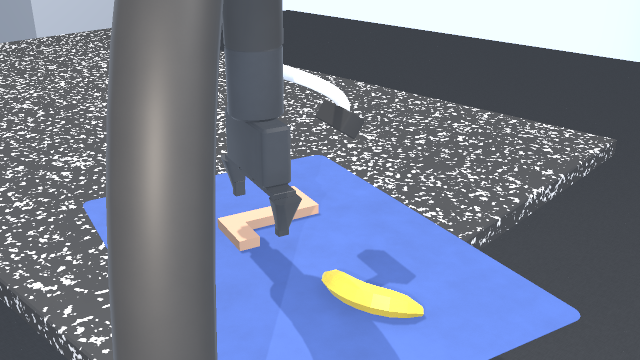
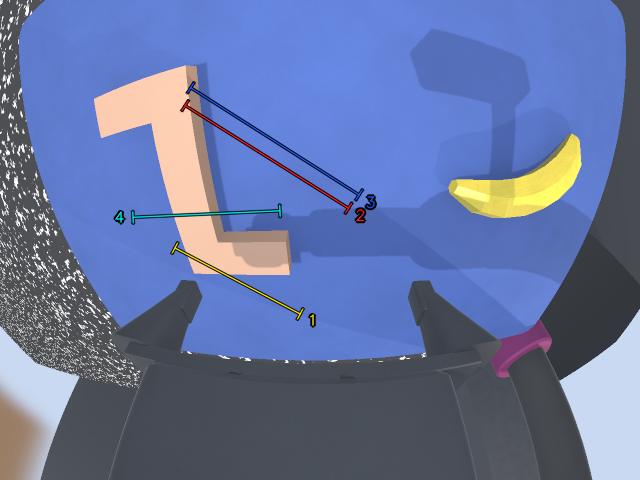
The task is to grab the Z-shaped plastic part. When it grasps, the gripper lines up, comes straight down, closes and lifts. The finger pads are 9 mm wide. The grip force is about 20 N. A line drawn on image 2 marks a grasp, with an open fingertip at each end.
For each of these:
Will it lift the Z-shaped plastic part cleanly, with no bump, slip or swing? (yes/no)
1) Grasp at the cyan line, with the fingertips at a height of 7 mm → yes
